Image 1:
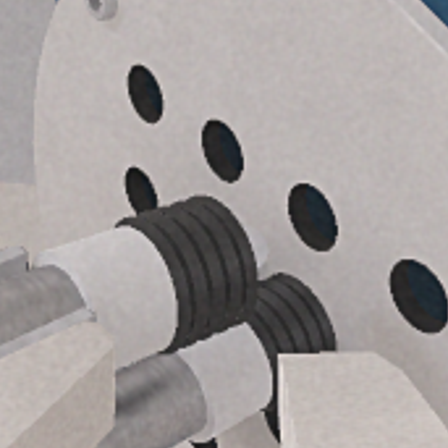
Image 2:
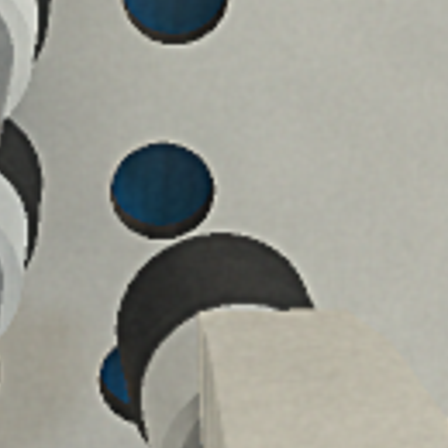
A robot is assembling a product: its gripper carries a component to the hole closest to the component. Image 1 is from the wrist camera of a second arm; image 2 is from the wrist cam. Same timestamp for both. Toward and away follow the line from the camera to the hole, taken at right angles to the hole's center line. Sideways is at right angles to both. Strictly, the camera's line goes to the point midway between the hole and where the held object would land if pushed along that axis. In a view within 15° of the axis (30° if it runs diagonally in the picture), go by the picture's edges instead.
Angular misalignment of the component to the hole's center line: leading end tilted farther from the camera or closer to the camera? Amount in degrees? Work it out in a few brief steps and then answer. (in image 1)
Leading end at [256, 245]
30 mm back along its center line: [42, 324]
If it were straight, that would be at [41, 345]
The difference has a component of 7.5 px closer to the camera
At about 3.6 px/mm, that's 7.5 / 3.6 = 2.1 mm
Its rear end leans asin(2.1 / 30) = 4° that way, so its leading end points farther from the camera
So: 4° farther

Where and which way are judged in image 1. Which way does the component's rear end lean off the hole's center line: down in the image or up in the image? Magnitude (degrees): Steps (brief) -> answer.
Leading end at [256, 245]
30 mm back along its center line: [42, 324]
If it were straight, that would be at [41, 345]
The difference has a component of 18.6 px up in the image
At about 9.56 px/mm, that's 18.6 / 9.56 = 1.9 mm
Its rear end leans asin(1.9 / 30) = 4° that way, so its leading end points down in the image
So: 4° up

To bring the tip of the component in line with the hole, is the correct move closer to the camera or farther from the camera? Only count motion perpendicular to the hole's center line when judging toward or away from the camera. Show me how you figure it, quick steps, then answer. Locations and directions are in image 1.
Image 1: leading end at [256, 245], hole at [312, 217]
Image 2: leading end at [202, 287], hole at [162, 191]
Let g be the gap along the axis, d the offset away from image 1's camera, and s the offset downward in image 1
s ≈ 0.2 mm
In image 1 it looks 7.6 mm out along the axis: 0.8 g + 0.6 d = 7.6
In image 2 it looks 8.3 mm out along the axis: 0.39 g - 0.71 d + 0.59 s = 8.3
Solving: g = 12.8 mm, d = -4.5 mm
So: Farther
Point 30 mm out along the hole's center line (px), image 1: [124, 304]
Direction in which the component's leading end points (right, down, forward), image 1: [0.75, -0.18, 0.64]
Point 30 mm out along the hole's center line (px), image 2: [174, 347]
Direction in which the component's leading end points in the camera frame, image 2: [-0.13, -0.21, 0.97]
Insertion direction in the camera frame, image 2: [-0.03, -0.20, 0.98]
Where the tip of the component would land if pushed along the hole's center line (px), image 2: [194, 225]
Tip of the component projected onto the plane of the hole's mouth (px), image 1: [331, 210]
